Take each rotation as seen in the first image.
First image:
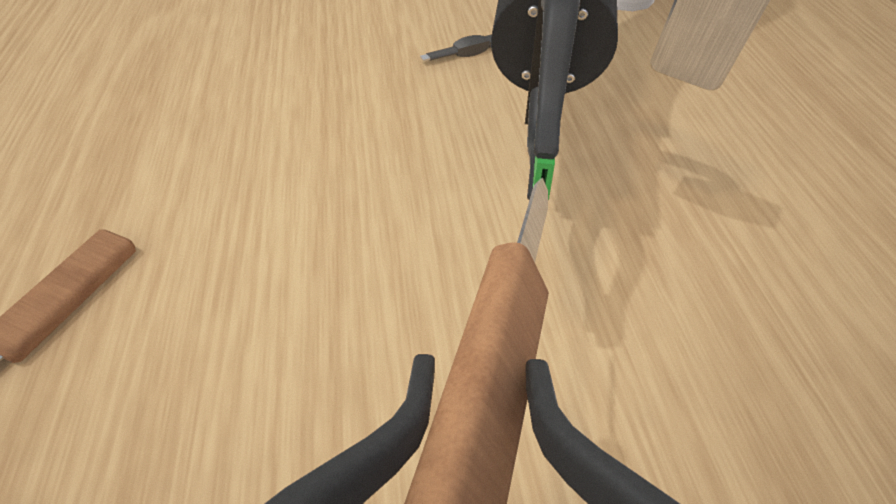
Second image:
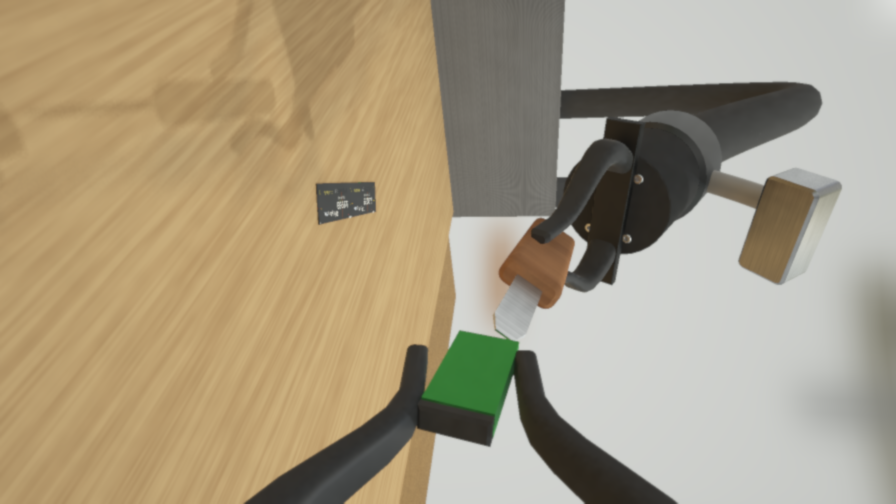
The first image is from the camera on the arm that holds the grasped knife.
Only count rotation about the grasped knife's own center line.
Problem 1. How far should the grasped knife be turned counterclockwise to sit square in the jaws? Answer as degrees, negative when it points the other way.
-28
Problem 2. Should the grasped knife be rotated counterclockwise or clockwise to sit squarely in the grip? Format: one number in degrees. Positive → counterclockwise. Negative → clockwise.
-28
